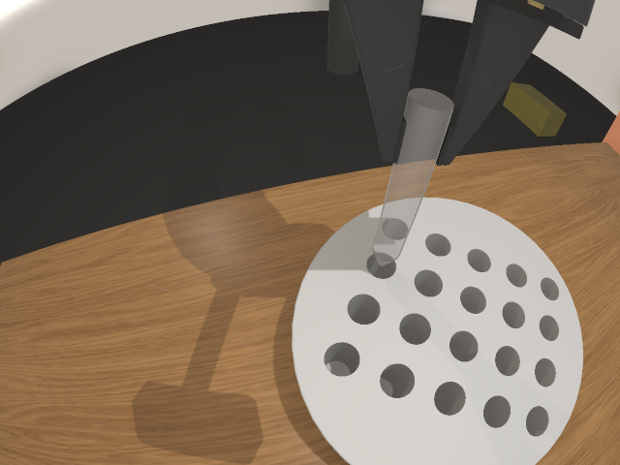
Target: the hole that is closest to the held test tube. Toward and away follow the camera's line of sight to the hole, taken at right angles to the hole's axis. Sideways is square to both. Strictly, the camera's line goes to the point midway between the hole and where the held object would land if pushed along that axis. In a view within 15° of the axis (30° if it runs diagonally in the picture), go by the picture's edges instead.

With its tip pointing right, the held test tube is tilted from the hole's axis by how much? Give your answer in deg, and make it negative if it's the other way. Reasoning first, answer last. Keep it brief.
Tip at (381, 262)
50 mm back along its center line: (399, 211)
If it were straight, that would be at (399, 211)
The difference has a component of 0.2 px left
At about 1.95 px/mm, that's 0.2 / 1.95 = 0.1 mm
Its back end leans asin(0.1 / 50) = 0° that way
Final answer: 0

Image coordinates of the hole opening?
(381, 265)

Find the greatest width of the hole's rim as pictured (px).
30 px

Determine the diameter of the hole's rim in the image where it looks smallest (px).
26 px

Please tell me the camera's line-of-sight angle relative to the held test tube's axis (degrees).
33 deg

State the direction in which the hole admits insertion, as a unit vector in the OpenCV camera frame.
[0.00, 0.60, 0.80]

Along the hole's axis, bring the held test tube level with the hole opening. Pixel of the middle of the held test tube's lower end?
(380, 266)
